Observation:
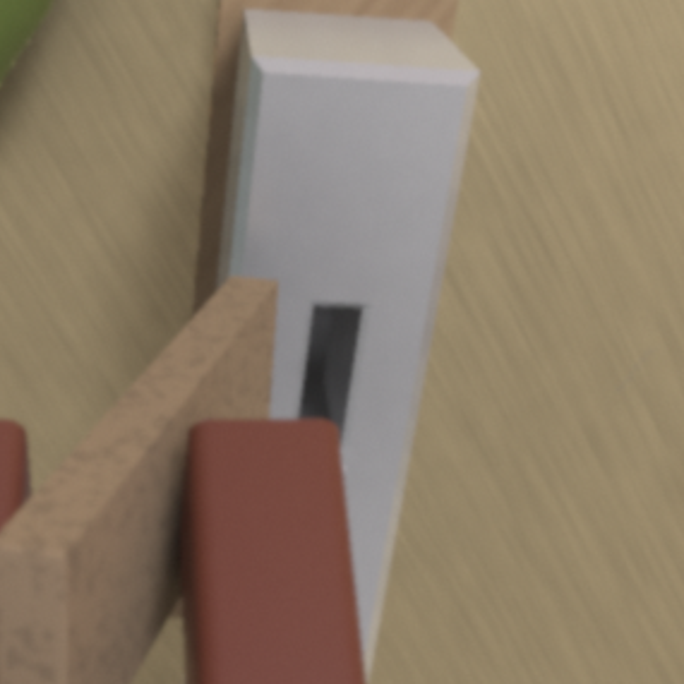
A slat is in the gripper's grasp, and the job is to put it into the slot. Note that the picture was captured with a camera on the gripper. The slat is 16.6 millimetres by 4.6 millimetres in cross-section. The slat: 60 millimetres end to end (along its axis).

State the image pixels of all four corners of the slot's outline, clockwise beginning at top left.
(313, 306), (363, 310), (339, 463), (292, 459)
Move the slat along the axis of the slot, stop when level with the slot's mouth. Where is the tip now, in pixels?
(248, 330)
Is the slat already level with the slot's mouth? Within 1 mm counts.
no
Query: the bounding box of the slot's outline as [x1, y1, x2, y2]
[292, 306, 363, 463]
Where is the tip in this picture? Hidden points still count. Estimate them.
(250, 361)
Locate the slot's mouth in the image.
(327, 387)
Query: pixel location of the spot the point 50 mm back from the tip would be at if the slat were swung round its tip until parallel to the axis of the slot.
(270, 640)
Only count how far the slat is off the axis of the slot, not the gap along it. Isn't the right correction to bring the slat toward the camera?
No
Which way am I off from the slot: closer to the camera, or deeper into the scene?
Closer to the camera.
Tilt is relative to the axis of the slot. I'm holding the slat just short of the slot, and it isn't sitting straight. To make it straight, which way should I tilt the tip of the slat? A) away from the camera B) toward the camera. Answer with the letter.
B
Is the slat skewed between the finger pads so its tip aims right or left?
right
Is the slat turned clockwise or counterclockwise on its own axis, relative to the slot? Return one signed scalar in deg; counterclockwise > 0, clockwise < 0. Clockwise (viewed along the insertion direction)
3
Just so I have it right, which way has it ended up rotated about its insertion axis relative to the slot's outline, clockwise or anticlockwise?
Anticlockwise
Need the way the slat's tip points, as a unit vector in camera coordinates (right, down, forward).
[0.31, -0.44, 0.84]
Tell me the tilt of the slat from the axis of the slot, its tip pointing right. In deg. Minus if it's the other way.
13
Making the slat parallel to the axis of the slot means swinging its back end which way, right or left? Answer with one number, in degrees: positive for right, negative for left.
13
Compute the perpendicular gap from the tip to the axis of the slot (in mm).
10.4 mm
